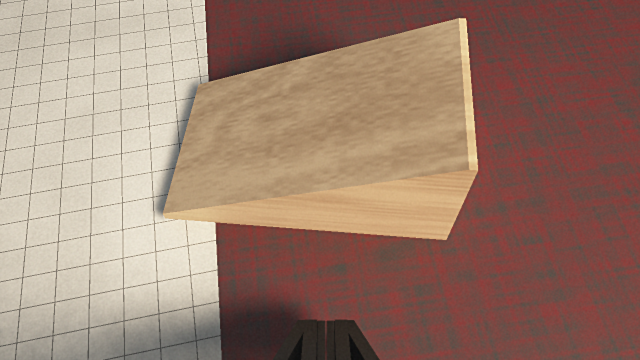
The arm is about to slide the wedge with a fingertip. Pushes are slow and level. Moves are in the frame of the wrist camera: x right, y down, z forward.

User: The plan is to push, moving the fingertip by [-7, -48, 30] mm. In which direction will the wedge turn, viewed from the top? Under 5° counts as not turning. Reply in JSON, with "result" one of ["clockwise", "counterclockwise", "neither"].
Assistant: {"result": "clockwise"}

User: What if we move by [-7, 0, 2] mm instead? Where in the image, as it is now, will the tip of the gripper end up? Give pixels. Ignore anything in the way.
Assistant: [298, 338]
